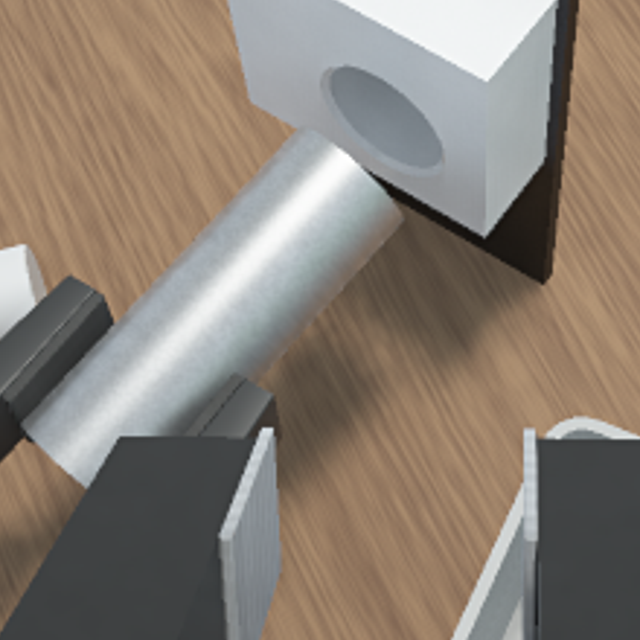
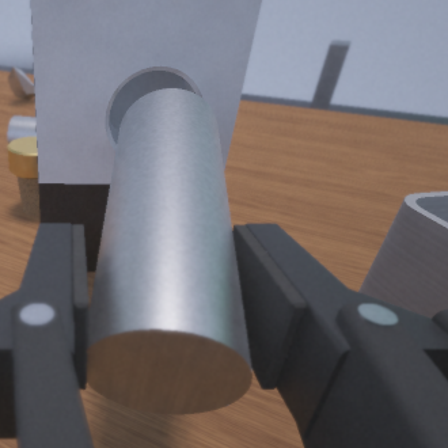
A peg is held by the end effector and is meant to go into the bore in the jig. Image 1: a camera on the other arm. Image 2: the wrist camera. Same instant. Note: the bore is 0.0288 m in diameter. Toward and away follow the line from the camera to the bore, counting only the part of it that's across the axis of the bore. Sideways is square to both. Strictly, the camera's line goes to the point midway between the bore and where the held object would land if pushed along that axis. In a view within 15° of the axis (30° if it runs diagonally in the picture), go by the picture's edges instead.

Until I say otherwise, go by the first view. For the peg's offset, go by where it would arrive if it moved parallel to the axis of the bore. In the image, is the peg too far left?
No

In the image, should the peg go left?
Yes

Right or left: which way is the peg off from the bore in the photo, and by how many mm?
Right, 2 mm

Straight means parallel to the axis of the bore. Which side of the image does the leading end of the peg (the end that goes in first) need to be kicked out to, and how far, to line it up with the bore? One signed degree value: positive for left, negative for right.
2°

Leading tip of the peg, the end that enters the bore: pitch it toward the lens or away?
Away
